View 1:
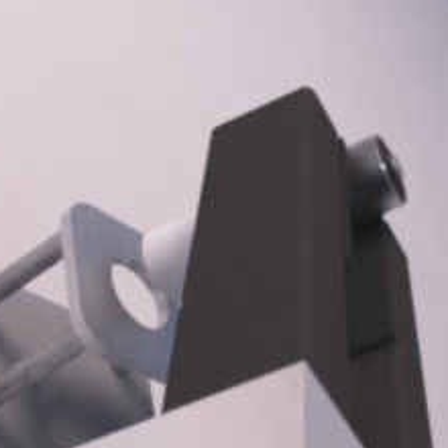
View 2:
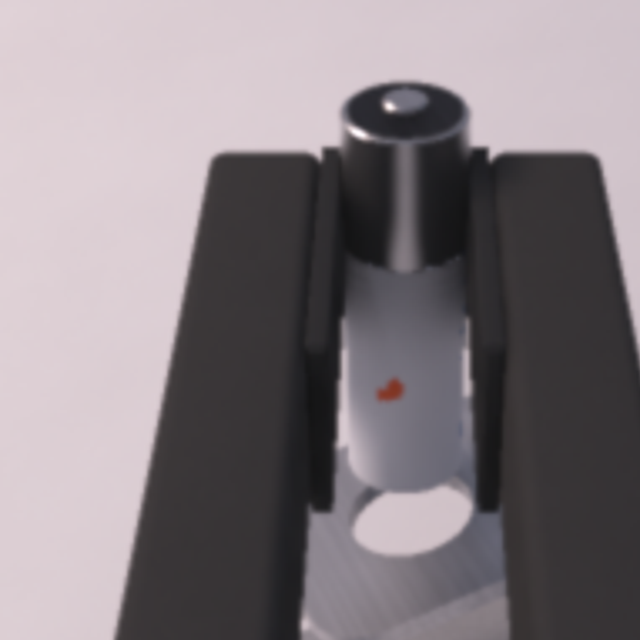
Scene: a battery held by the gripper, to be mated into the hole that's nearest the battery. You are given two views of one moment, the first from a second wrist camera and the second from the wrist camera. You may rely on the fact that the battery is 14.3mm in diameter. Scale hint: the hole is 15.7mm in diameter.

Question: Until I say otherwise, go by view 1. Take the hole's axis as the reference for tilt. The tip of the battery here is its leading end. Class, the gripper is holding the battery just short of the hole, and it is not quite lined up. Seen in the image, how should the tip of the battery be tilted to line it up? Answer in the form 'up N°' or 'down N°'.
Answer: down 10°
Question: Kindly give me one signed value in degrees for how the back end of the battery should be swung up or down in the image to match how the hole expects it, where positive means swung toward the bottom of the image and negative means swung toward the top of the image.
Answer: -10°
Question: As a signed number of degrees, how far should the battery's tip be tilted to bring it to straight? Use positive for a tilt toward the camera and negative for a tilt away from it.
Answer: -4°
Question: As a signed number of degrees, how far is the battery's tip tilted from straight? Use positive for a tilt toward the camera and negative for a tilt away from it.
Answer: +4°
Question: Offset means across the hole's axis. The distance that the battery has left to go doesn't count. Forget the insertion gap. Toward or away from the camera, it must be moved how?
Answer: Toward the camera
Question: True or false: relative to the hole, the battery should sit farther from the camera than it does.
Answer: False
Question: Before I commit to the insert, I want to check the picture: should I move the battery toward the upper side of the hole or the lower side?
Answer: Move it toward the lower side in the picture.
